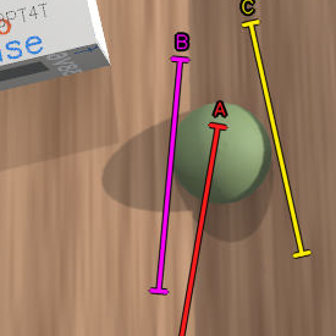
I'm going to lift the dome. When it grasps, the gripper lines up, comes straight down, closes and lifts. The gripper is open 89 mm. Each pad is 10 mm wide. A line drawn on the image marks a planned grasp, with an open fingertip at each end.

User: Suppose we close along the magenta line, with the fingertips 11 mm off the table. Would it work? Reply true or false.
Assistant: false
